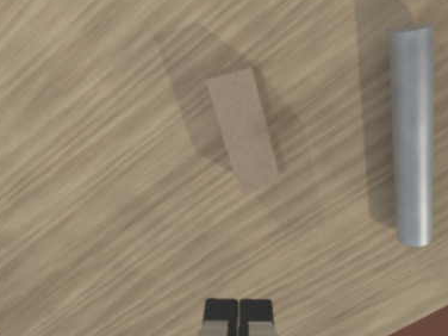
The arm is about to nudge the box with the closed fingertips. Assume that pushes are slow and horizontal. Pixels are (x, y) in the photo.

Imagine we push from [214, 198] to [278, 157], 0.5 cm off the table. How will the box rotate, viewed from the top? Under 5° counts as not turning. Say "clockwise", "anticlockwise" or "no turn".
anticlockwise
